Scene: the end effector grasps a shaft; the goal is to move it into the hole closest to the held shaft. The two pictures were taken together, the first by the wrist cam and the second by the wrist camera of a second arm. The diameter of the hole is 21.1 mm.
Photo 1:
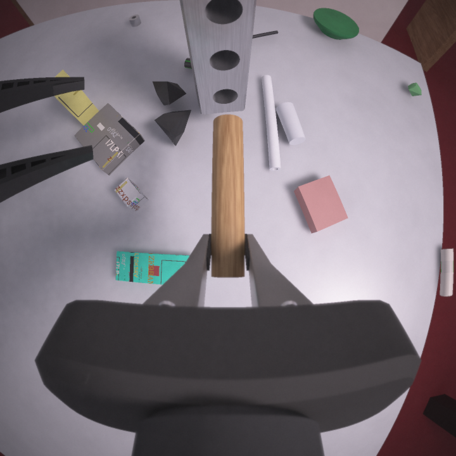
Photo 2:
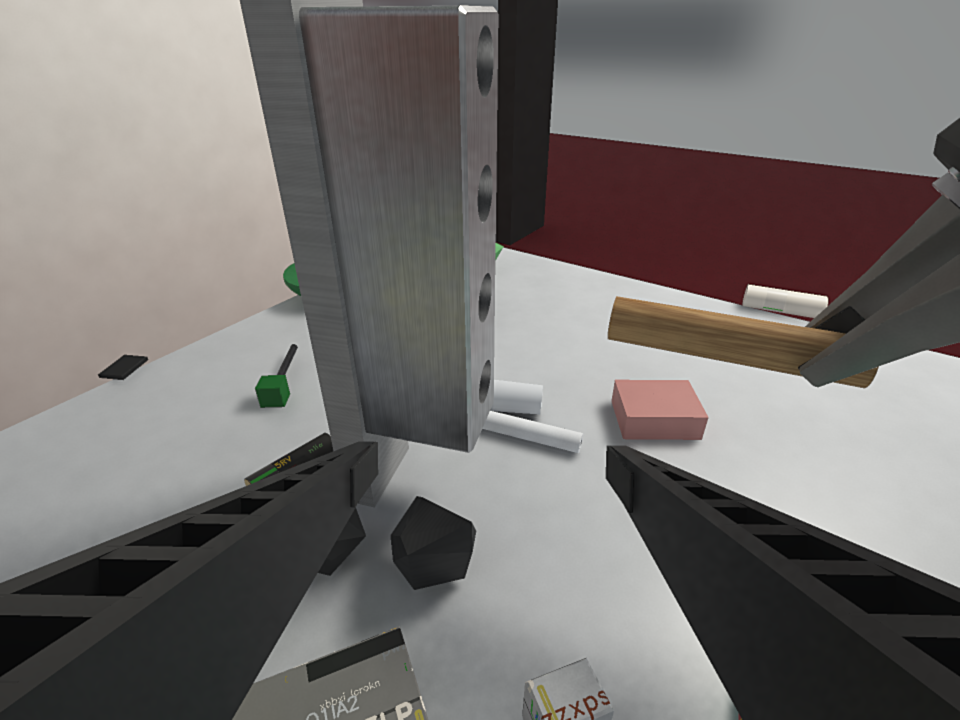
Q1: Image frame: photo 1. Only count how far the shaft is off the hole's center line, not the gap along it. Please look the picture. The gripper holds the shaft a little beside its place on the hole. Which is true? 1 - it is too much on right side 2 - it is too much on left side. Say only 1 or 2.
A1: 2

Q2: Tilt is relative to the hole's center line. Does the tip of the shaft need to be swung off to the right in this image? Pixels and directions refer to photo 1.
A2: No.
